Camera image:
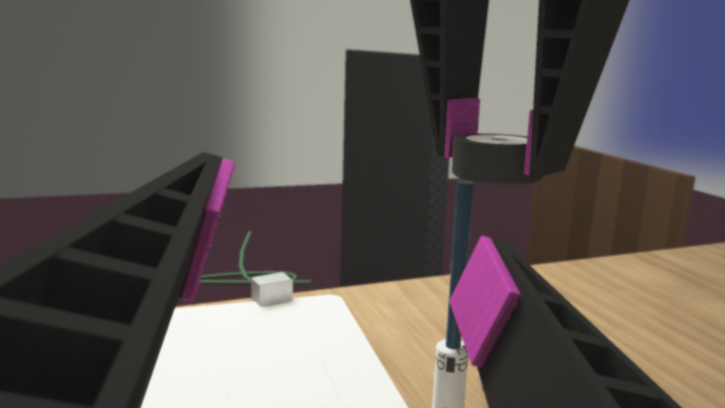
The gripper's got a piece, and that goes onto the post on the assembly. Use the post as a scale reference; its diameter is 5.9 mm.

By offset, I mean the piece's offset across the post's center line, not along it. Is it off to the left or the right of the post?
right
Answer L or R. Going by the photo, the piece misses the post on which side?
R
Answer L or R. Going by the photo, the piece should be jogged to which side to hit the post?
L
